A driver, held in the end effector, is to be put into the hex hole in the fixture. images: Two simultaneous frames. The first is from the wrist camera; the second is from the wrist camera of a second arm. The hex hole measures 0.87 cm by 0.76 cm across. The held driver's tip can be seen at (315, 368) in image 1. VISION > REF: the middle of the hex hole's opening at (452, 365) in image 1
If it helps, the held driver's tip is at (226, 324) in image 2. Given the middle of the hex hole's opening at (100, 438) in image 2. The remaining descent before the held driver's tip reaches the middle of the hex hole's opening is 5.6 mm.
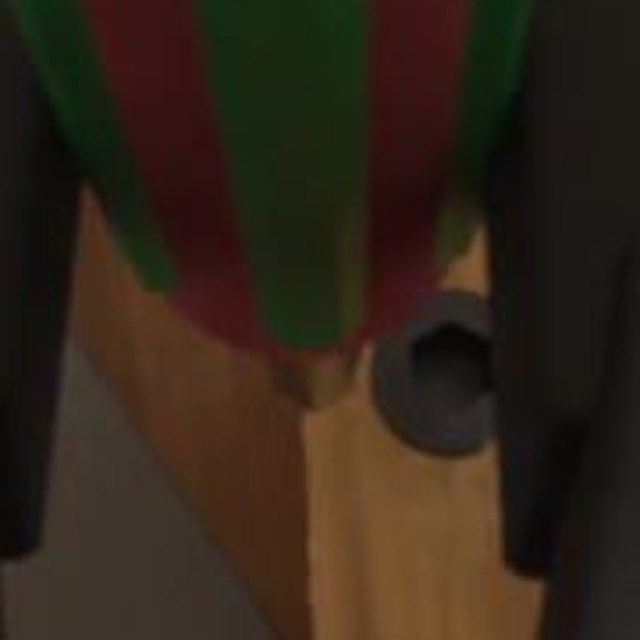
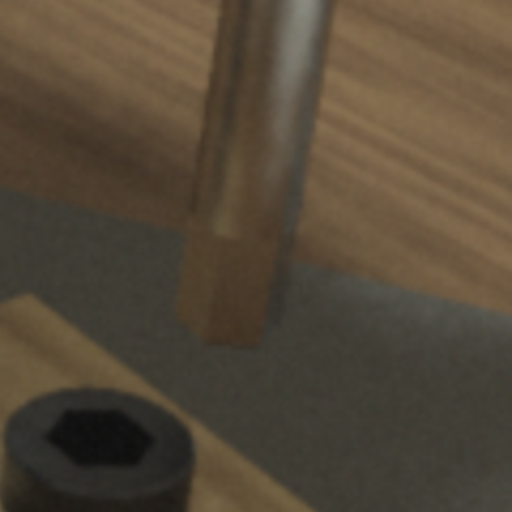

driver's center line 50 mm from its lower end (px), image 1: (297, 191)
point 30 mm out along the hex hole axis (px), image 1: (480, 276)
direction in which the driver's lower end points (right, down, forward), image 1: [0.05, 0.42, 0.91]
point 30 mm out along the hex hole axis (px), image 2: (142, 93)
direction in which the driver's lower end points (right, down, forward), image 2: [-0.11, 0.81, 0.57]
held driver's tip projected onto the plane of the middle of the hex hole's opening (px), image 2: (218, 385)
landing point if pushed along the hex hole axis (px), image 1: (315, 382)
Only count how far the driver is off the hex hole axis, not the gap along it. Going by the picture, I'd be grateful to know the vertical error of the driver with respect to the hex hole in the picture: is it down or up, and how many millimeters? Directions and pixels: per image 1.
Down, 1.4 mm
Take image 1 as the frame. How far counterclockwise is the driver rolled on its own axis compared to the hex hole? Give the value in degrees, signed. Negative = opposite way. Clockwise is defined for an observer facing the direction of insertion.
-4
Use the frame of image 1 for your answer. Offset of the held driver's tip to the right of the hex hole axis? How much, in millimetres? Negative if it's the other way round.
-12.5
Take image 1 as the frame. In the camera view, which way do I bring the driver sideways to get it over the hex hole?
To the right
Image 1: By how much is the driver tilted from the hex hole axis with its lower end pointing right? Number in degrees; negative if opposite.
1
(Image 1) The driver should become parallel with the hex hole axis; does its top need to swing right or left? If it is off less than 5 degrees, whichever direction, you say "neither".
neither
